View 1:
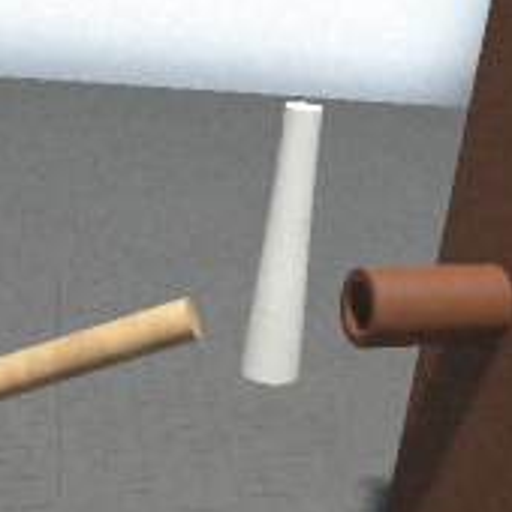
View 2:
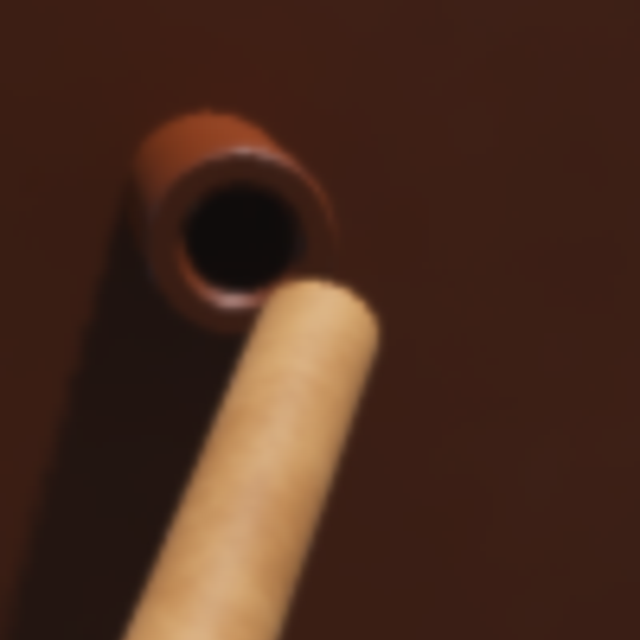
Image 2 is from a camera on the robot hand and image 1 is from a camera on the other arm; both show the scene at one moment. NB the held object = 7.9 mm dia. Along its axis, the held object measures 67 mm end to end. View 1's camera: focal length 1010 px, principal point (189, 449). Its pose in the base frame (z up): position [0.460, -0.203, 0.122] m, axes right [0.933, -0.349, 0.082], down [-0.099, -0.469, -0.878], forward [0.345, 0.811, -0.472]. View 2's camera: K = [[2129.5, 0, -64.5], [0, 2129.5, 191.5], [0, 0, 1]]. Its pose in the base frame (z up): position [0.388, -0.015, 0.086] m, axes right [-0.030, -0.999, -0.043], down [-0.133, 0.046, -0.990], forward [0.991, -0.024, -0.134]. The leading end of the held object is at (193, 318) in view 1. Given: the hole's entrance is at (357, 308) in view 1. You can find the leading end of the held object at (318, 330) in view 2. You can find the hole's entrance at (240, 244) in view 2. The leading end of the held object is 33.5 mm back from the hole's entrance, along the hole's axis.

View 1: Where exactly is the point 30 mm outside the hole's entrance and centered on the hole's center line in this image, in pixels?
(209, 312)
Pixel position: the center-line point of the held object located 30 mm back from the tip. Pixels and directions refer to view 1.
(44, 365)
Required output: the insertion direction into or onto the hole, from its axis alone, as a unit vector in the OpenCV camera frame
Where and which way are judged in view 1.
[0.95, -0.07, 0.29]
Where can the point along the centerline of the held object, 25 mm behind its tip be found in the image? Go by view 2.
(221, 588)
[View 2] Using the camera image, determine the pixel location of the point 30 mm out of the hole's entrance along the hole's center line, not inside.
(288, 314)
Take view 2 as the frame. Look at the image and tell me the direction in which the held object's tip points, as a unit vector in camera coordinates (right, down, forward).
[0.36, -0.55, 0.76]
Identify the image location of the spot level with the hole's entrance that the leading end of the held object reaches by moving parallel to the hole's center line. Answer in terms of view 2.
(259, 249)
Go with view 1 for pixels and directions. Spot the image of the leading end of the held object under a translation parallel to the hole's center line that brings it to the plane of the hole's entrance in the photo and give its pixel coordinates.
(360, 313)
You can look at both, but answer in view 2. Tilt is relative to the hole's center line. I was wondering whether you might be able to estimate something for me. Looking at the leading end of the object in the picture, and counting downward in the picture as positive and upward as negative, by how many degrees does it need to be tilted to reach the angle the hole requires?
+26.0°
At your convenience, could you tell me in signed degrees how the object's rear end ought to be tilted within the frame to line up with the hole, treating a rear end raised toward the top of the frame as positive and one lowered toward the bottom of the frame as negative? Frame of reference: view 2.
+26.0°
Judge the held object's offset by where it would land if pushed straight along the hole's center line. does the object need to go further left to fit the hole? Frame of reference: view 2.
yes
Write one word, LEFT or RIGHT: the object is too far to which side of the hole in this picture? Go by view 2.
RIGHT
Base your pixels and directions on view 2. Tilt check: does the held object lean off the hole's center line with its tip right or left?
right
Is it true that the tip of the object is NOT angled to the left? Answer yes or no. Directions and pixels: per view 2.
yes
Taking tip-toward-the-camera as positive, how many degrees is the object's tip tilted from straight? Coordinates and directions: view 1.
30.1 degrees
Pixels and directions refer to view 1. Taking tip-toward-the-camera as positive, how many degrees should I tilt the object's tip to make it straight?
-30.1 degrees
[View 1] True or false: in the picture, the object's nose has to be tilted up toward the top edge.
False
